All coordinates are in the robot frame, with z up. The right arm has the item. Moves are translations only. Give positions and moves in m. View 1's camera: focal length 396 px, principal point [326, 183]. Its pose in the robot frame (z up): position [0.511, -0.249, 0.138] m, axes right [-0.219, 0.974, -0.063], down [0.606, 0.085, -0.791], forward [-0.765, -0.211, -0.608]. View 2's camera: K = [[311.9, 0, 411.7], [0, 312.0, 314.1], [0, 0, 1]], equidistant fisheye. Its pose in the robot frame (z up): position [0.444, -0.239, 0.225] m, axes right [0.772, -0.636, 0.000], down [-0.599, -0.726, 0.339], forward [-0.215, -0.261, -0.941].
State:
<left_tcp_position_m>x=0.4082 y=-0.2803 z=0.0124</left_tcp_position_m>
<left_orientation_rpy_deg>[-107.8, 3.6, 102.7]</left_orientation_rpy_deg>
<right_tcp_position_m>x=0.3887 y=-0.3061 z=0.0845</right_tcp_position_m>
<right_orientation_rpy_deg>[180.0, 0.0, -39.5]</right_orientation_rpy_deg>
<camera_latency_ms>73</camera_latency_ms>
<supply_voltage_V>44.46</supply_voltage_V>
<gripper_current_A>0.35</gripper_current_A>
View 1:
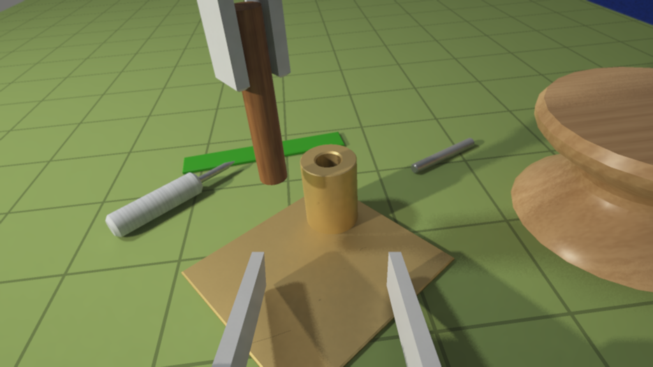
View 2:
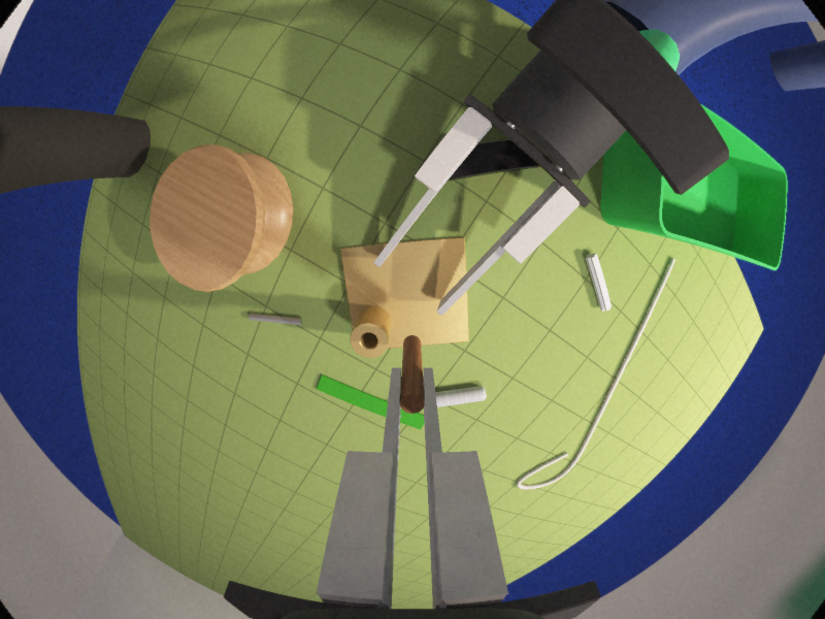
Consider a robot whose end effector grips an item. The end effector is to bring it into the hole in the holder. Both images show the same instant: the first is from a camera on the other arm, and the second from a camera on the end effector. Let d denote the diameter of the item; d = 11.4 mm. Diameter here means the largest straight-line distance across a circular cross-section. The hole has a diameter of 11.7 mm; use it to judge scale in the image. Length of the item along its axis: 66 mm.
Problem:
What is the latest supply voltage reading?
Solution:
44.46 V

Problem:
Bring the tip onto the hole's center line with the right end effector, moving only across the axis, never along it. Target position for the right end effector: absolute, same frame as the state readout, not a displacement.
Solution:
x=0.3658 y=-0.2885 z=0.0845
